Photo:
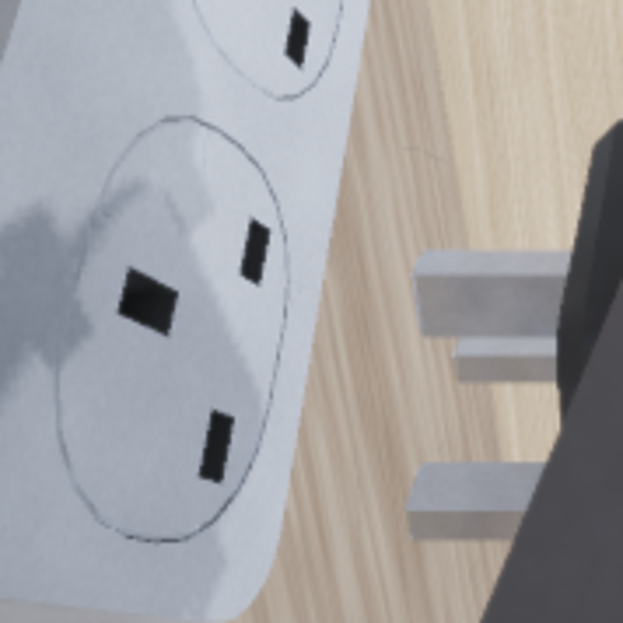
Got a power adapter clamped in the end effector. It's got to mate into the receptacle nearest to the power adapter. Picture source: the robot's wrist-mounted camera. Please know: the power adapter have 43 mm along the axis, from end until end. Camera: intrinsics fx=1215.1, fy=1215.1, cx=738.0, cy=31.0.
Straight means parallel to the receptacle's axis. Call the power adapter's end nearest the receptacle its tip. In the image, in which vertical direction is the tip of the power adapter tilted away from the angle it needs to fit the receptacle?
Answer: Up

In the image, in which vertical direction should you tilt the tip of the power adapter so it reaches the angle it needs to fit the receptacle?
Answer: Down

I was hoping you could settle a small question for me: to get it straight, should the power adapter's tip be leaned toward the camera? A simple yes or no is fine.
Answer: No

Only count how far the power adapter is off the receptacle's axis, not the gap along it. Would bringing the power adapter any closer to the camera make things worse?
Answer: No

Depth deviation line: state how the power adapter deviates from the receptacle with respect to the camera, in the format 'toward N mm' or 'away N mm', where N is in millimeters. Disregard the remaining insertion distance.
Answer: away 2.8 mm

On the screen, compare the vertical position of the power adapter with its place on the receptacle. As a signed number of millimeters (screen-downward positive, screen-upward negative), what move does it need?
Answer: -4.2 mm

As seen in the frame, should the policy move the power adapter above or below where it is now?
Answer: Above
